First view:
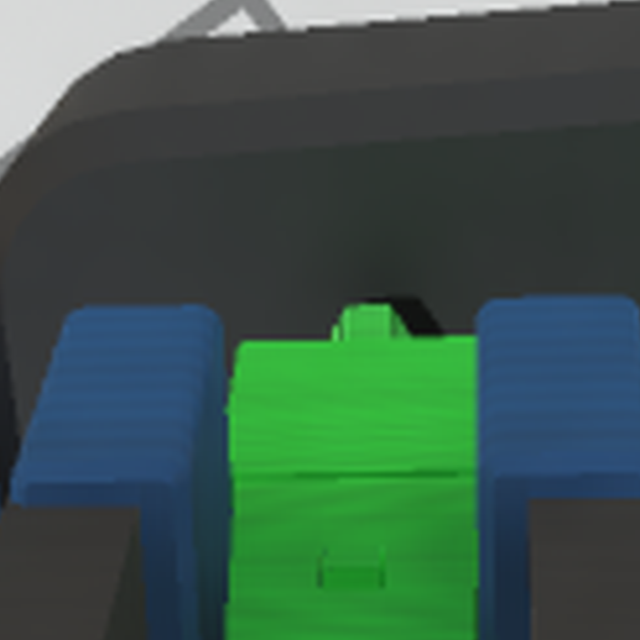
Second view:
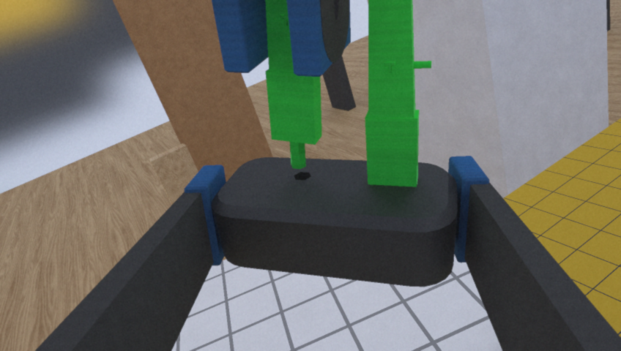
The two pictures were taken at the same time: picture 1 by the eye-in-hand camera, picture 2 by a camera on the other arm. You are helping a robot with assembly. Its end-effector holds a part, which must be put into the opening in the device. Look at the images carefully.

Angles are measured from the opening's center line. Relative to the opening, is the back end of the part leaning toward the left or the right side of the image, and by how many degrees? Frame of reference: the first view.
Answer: Toward the right side, 4 degrees
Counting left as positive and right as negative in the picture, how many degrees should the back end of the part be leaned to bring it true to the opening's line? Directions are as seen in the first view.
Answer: 4°
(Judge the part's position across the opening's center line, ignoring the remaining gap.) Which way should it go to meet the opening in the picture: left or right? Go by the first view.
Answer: Right
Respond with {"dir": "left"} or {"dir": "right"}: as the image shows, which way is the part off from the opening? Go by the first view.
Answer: {"dir": "left"}
